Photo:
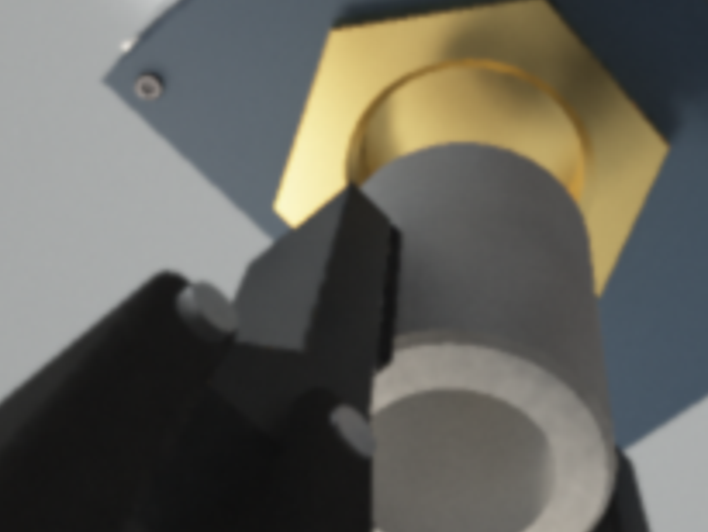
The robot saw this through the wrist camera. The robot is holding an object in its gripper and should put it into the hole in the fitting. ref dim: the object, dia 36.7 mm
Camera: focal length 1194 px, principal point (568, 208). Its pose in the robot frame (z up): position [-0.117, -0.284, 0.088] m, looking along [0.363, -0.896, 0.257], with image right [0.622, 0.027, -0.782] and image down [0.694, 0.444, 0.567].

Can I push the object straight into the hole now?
Yes. It's lined up and straight, so push it straight in.

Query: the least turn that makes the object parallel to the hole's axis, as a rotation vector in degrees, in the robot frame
[0, 0, 0]

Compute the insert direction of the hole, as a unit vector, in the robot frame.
[-0.03, -1.00, 0.00]
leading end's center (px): (465, 256)
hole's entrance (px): (471, 178)
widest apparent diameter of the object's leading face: 251 px
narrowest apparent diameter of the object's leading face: 217 px
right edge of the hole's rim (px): (584, 186)
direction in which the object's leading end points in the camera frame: [-0.04, -0.46, 0.89]
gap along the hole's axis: 26.0 mm
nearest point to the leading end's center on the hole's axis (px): (466, 256)
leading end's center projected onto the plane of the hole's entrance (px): (470, 177)
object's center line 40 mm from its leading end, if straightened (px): (454, 426)
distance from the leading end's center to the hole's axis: 0.1 mm
